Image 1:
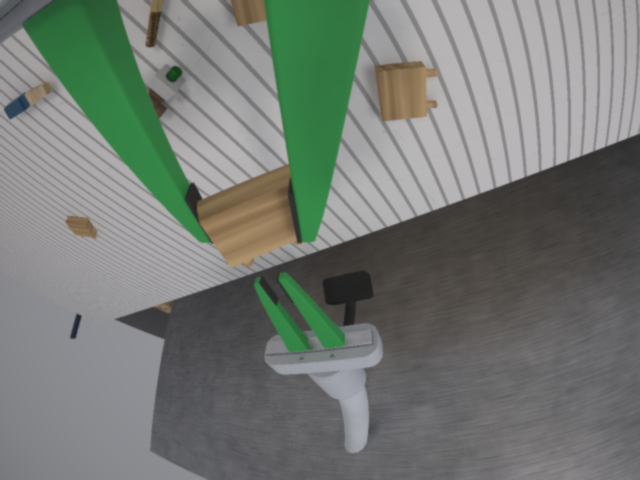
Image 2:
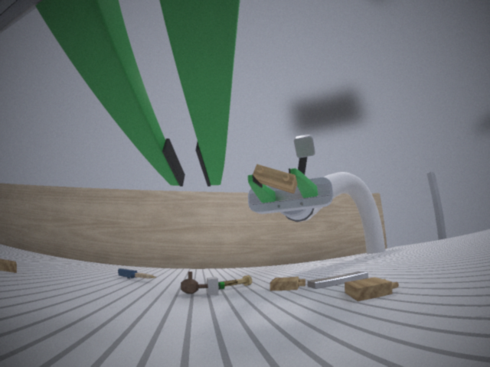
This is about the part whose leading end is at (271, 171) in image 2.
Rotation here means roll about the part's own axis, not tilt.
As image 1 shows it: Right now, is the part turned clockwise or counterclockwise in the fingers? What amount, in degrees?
Counterclockwise, 24°
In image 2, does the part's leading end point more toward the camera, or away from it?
Toward
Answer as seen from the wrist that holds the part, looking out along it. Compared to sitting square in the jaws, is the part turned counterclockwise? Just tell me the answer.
Yes
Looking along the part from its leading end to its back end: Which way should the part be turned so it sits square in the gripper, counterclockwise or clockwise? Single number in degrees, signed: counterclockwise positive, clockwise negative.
24
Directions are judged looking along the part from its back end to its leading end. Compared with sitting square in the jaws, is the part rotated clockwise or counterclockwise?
Counterclockwise
